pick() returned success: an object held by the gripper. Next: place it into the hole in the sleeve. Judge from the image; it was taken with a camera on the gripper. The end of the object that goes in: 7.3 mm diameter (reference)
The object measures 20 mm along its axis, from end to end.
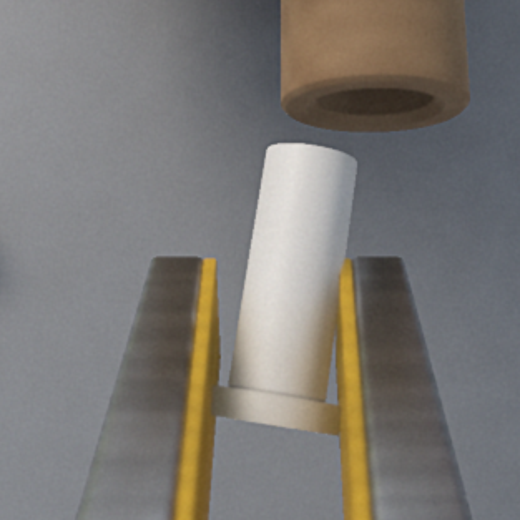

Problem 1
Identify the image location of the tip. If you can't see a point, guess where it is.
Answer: x=311, y=156
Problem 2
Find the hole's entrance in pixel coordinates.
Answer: x=374, y=108
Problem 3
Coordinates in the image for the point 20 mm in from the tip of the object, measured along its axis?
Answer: x=272, y=421
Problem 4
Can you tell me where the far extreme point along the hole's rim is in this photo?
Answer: x=373, y=124
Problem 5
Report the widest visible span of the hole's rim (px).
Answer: 118 px
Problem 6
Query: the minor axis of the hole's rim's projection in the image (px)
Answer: 34 px
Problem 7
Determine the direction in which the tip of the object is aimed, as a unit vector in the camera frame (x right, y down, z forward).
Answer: [0.15, -0.93, 0.34]
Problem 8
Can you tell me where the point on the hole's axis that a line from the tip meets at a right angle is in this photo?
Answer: x=376, y=156
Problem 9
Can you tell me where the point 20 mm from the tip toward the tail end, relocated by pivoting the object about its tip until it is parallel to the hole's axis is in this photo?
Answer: x=314, y=425
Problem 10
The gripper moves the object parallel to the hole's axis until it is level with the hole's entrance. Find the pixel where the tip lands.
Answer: x=311, y=108
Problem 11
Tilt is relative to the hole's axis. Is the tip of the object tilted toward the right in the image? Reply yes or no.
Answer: yes
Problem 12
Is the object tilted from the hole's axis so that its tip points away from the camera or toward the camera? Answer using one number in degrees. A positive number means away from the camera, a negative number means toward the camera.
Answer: 0.6
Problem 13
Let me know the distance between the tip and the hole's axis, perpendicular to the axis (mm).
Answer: 5 mm
